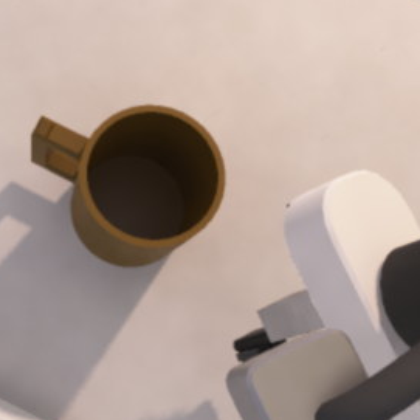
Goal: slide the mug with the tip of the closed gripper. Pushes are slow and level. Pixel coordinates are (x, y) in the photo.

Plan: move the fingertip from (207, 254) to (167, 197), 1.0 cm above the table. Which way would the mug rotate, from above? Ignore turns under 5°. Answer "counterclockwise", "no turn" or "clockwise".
counterclockwise
